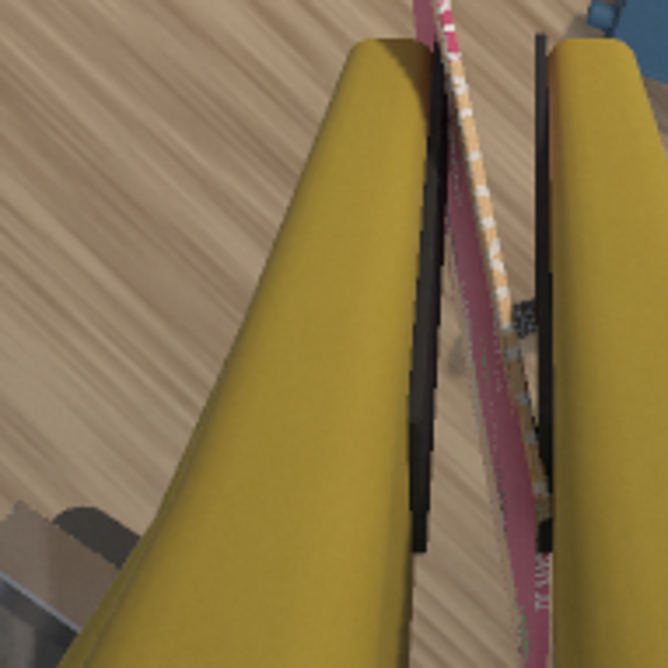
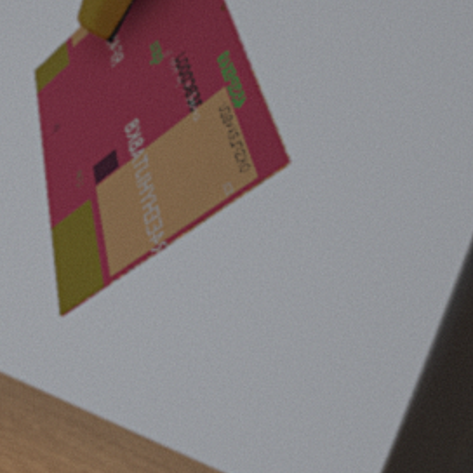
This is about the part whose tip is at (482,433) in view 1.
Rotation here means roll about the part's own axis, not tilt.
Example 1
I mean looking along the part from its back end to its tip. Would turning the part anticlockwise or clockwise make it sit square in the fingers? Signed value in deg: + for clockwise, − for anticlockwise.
13
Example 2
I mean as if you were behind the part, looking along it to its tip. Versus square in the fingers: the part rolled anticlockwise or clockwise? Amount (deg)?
13 degrees anticlockwise
